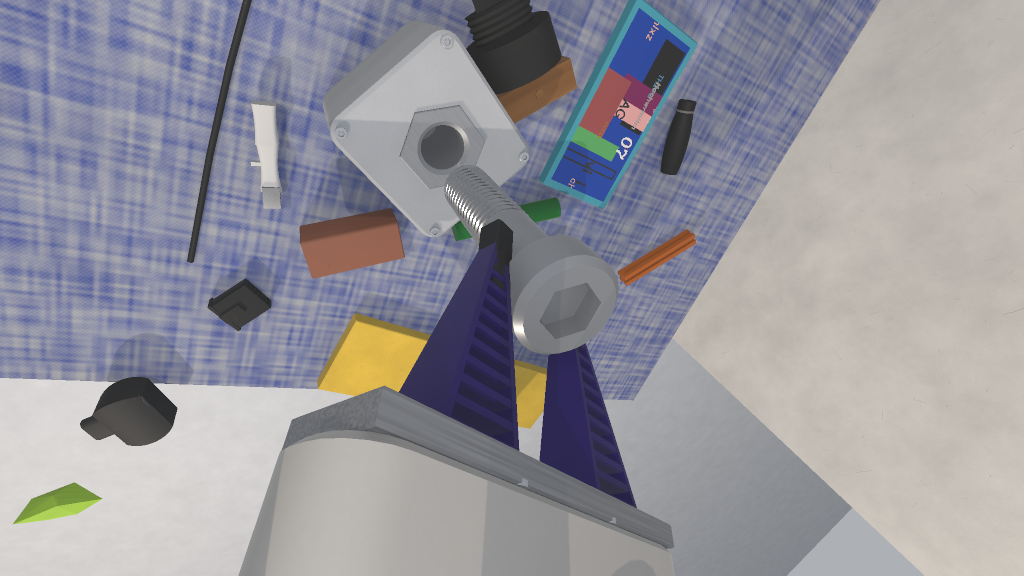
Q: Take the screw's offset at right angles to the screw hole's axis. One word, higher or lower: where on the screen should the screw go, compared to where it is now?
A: higher
